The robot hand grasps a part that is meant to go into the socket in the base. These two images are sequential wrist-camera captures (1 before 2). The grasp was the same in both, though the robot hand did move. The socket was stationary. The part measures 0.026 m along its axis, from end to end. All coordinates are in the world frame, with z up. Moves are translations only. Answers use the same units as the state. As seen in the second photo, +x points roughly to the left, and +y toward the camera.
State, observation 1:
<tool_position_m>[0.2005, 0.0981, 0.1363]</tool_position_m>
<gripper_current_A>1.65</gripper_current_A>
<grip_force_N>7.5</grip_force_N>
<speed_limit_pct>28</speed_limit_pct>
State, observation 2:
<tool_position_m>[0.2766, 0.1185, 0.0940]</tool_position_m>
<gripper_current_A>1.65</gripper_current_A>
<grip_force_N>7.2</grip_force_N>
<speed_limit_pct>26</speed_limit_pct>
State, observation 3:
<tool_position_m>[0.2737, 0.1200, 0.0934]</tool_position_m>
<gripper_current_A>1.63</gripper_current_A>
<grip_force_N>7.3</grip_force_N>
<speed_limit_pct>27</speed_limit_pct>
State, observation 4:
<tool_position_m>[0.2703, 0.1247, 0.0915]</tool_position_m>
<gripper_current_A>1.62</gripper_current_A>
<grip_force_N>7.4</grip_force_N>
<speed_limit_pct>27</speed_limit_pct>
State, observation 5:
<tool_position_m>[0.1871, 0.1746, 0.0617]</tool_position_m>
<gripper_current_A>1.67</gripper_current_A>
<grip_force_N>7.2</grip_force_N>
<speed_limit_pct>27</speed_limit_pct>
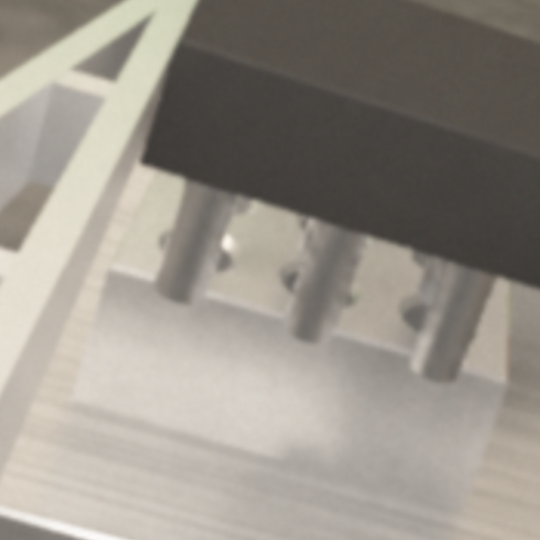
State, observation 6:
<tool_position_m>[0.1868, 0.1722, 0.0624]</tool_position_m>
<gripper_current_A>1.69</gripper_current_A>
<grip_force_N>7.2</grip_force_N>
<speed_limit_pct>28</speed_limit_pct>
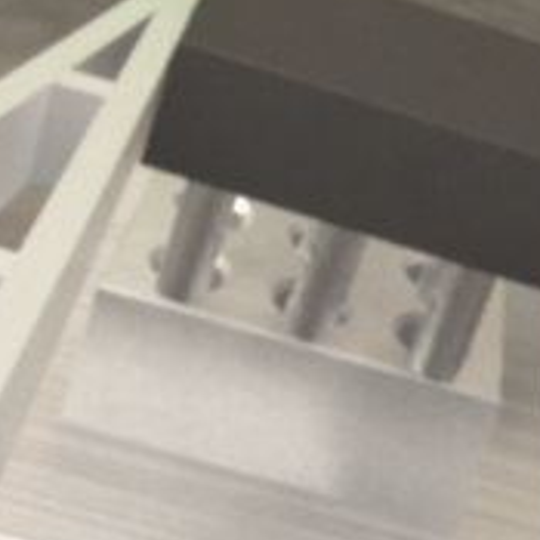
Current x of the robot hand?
0.1868 m
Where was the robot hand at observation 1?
[0.2005, 0.0981, 0.1363]
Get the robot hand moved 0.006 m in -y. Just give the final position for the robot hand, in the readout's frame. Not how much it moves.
[0.1868, 0.1662, 0.0624]
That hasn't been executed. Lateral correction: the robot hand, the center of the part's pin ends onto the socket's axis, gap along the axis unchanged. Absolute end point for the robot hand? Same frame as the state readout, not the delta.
[0.1866, 0.1632, 0.0624]
